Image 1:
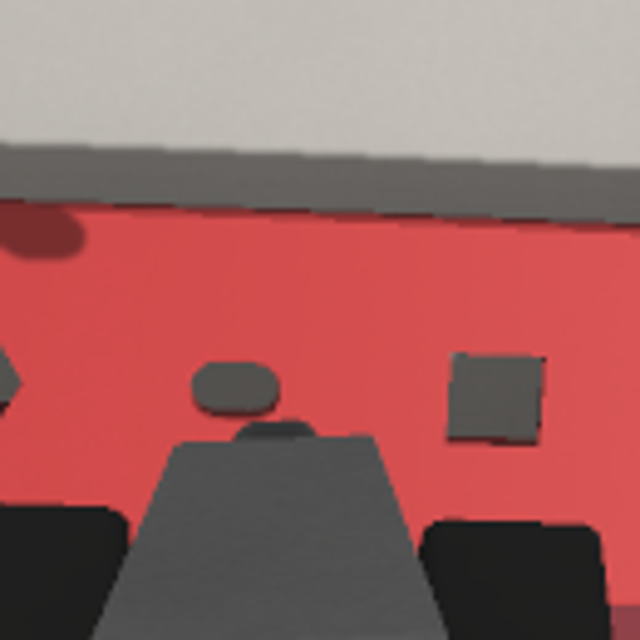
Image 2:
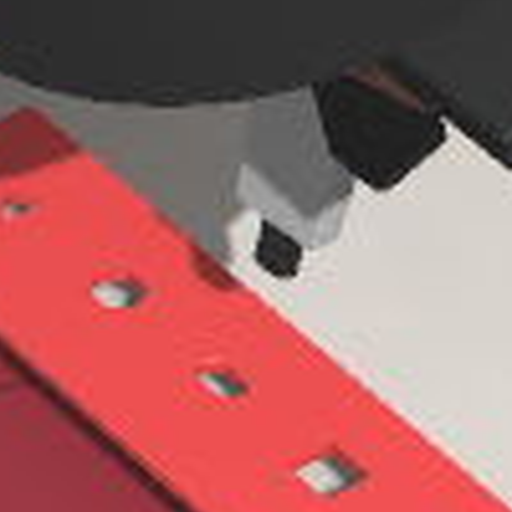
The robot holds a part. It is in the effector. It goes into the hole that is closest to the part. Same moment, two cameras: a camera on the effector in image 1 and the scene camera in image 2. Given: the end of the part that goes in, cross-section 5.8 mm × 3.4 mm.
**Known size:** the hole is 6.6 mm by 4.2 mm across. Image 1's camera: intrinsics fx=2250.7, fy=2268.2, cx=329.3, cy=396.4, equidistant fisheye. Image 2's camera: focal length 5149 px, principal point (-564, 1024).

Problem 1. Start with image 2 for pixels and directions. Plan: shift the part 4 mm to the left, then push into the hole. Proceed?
Not yet. Swing the part's rear end 3° to the left and 3° toward the viewer, pivoting on its tip. Twist it 5° clockwise, as seen from its rear end. Then make that move, and guide it straight in.
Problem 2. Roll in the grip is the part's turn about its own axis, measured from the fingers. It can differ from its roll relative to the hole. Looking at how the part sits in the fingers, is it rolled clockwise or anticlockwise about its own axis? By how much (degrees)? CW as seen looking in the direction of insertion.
5° anticlockwise
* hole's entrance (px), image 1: (233, 390)
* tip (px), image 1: (276, 445)
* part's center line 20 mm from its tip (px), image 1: (273, 534)
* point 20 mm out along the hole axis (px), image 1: (224, 485)
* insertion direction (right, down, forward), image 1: [-0.01, -0.31, 0.95]
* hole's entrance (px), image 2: (222, 378)
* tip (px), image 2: (275, 265)
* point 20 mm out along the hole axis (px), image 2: (242, 249)
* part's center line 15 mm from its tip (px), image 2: (299, 161)
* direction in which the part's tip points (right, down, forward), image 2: [-0.06, 0.67, 0.74]
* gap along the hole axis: 19 mm
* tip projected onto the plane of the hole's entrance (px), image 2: (256, 385)
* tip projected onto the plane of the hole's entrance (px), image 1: (279, 360)
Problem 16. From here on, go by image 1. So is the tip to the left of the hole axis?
no
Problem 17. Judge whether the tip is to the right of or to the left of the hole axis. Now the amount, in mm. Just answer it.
3 mm right
